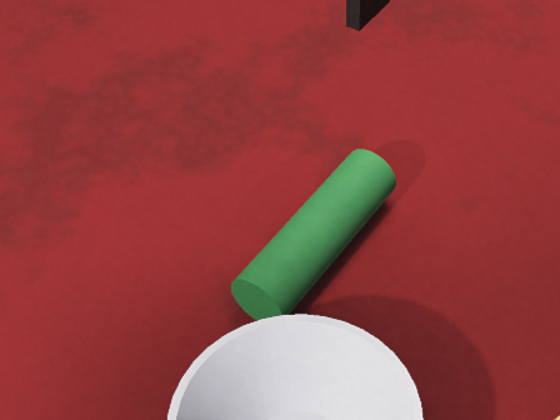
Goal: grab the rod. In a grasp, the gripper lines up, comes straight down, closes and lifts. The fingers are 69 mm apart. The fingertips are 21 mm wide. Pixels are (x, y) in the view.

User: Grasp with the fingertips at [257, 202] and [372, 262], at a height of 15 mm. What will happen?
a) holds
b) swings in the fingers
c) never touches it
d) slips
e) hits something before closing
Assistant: a
